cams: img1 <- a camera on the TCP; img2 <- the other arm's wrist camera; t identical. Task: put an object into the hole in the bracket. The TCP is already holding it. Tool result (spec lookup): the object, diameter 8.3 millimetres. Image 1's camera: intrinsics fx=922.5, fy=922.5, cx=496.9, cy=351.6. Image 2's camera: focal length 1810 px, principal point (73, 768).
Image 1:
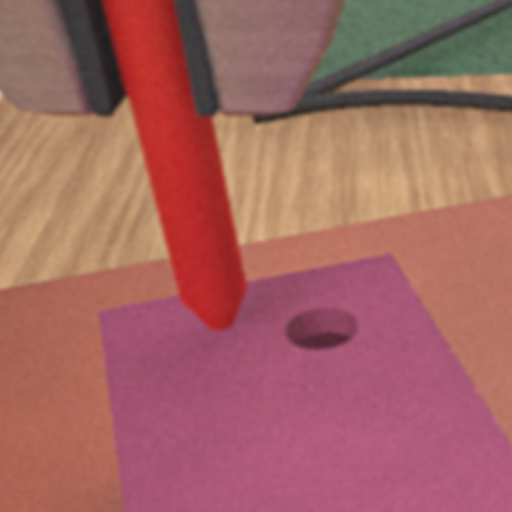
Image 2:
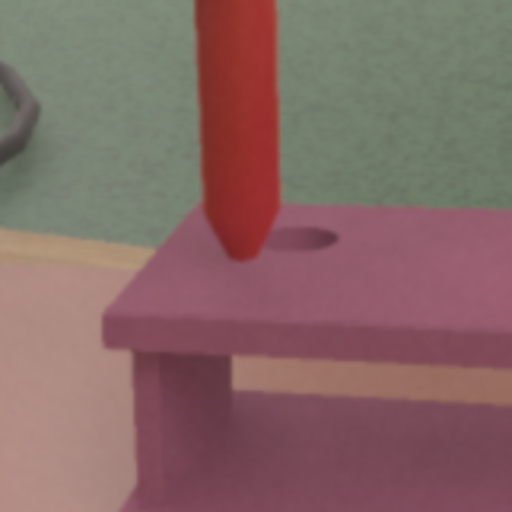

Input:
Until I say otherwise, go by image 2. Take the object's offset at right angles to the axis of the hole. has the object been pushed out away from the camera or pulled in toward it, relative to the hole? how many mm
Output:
pulled in toward the camera, 11 mm
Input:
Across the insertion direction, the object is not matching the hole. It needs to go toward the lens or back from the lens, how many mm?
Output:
Back from the lens, 11 mm.
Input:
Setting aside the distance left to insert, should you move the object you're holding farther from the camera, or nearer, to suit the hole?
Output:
Farther
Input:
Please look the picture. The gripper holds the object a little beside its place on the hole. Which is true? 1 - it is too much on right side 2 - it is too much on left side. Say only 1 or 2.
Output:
2
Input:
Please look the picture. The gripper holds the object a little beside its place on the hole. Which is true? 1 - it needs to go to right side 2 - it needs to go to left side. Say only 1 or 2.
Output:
1
